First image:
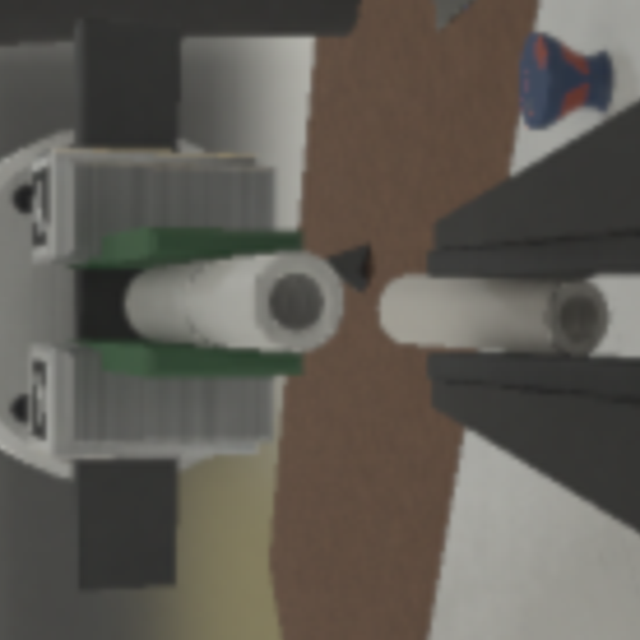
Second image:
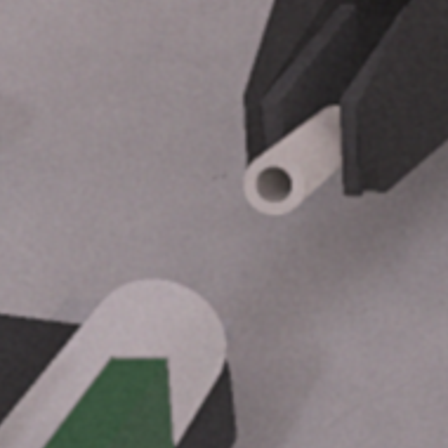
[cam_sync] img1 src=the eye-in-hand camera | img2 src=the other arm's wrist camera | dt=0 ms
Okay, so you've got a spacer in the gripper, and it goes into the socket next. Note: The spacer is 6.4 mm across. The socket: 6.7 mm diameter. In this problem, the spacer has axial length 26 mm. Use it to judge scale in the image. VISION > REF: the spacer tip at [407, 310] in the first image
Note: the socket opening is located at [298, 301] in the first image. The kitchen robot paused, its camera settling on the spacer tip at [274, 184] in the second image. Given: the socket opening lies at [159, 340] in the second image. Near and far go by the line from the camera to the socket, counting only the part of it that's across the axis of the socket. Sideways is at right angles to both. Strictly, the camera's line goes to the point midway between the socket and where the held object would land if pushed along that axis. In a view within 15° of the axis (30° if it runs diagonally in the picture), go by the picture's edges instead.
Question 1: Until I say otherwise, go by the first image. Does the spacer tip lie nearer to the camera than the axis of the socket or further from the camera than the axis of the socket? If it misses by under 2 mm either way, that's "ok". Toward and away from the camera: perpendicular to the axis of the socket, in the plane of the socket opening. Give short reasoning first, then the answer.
The first image: tip at [407, 310], socket at [298, 301]
The second image: tip at [274, 184], socket at [159, 340]
Let g be the gap along the axis, d the offset away from the first image's camera, and s the offset downward in the first image
s ≈ 1.0 mm
In the first image it looks 10.4 mm out along the axis: 0.34 g + 0.94 d - 0.01 s = 10.4
In the second image it looks 18.6 mm out along the axis: 0.54 g - 0.7 d + 0.48 s = 18.6
Solving: g = 32.6 mm, d = -0.7 mm
Final answer: ok
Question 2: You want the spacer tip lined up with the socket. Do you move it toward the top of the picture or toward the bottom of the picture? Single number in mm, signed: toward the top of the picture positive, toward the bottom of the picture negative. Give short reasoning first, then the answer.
Tip at [407, 310], socket at [298, 301]
Gap along the axis ≈ 32.6 mm
Pushed straight in, it lands at [292, 310]
Its miss has a component of 8.5 px toward the bottom of the picture
Scale that way ≈ 8.68 px/mm
Offset = 8.5 / 8.68 = 1.0 mm
Final answer: 1.0
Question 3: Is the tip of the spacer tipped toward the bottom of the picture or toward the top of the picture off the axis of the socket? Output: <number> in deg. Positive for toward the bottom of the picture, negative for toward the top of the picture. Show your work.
Tip at [407, 310]
20 mm back along its center line: [535, 315]
If it were straight, that would be at [505, 309]
The difference has a component of 6.4 px toward the bottom of the picture
At about 11.99 px/mm, that's 6.4 / 11.99 = 0.5 mm
Its back end leans asin(0.5 / 20) = 1° that way, so its tip points toward the top of the picture
Final answer: -1
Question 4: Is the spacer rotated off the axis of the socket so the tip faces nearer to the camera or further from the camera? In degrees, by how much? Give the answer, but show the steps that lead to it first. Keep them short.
Tip at [407, 310]
20 mm back along its center line: [535, 315]
If it were straight, that would be at [505, 309]
The difference has a component of 31.0 px further from the camera
At about 10.76 px/mm, that's 31.0 / 10.76 = 2.9 mm
Its back end leans asin(2.9 / 20) = 8° that way, so its tip points nearer to the camera
Final answer: 8° nearer
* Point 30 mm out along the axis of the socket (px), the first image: [404, 299]
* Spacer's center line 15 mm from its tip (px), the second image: [313, 152]
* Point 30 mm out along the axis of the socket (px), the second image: [257, 201]
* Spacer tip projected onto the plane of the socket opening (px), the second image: [170, 332]
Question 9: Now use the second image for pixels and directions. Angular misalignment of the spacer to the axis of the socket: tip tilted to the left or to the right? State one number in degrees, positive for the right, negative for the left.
-6
